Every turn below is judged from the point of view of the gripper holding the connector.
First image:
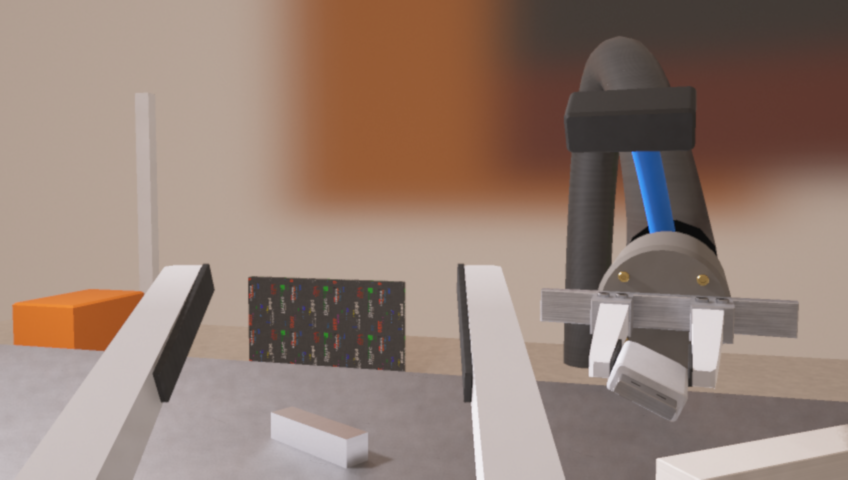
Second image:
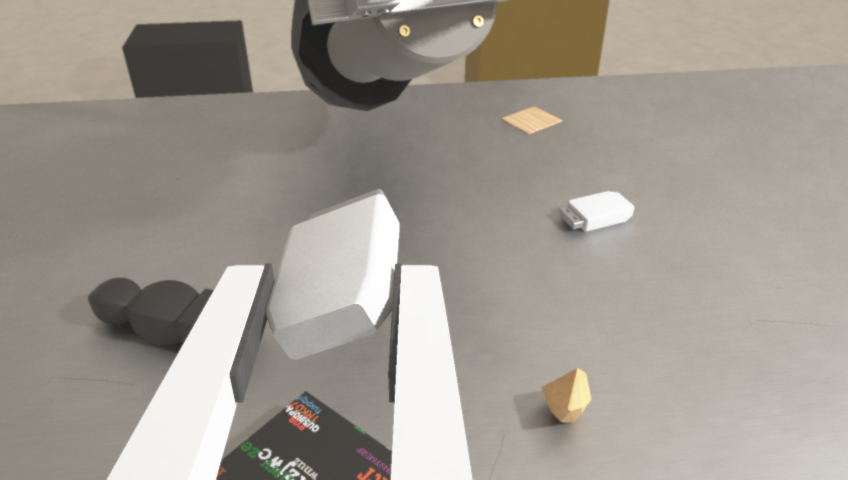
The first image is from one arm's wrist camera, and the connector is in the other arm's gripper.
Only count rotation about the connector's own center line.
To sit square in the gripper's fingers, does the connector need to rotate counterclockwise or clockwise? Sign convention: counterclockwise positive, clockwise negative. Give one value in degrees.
-23
